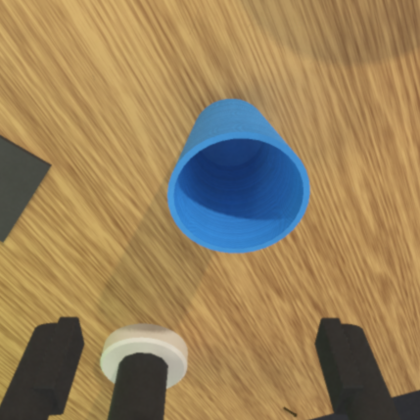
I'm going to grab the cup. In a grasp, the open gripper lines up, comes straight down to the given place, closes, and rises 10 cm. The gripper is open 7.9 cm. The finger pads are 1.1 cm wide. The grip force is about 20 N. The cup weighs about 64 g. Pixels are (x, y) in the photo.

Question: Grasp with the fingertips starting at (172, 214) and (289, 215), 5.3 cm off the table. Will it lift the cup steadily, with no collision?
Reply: No.
